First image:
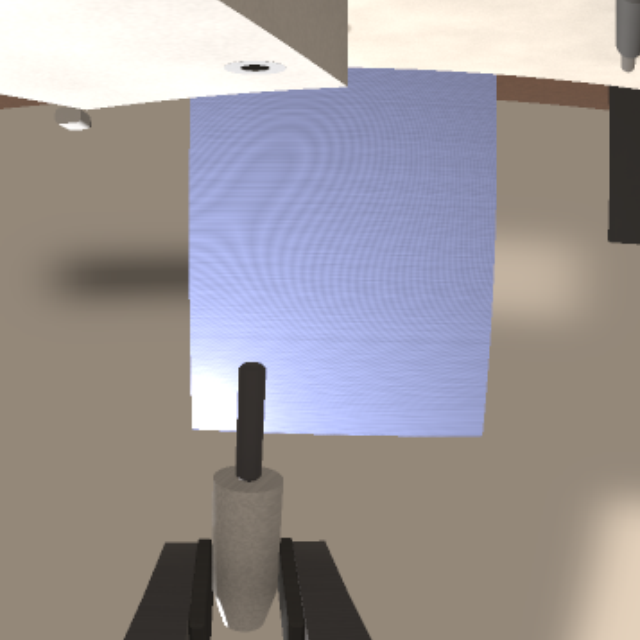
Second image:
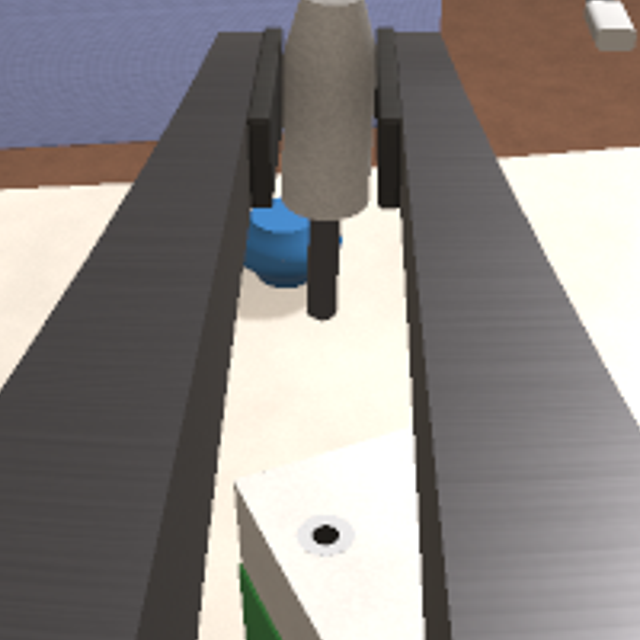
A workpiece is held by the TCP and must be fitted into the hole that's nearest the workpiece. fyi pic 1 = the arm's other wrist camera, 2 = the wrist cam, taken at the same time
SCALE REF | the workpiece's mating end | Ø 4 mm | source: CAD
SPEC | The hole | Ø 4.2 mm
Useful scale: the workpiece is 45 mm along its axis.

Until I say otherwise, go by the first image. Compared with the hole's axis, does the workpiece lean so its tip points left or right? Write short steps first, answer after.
Tip at (252, 363)
30 mm back along its center line: (246, 546)
If it were straight, that would be at (253, 546)
The difference has a component of 7.7 px left
At about 6.28 px/mm, that's 7.7 / 6.28 = 1.2 mm
Its back end leans asin(1.2 / 30) = 2° that way, so its tip points right
Answer: right
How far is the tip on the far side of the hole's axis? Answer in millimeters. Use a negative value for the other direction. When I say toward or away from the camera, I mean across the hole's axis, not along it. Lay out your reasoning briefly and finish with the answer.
The first image: tip at (252, 363), hole at (255, 67)
The second image: tip at (321, 314), hole at (325, 535)
Let g be the gap along the axis, d the offset away from the first image's camera, and s the offset to the right in the first image
s ≈ -0.1 mm
In the first image it looks 41.5 mm out along the axis: 0.97 g + 0.23 d = 41.5
In the second image it looks 29.0 mm out along the axis: 0.67 g + 0.74 d + 0.01 s = 29.0
Solving: g = 42.6 mm, d = 0.6 mm
Answer: 0.6
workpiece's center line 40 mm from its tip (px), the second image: (331, 32)
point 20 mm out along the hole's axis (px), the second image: (323, 441)
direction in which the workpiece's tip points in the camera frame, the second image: [-0.04, 0.92, 0.39]
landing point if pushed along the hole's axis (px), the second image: (326, 533)
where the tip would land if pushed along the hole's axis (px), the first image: (254, 68)
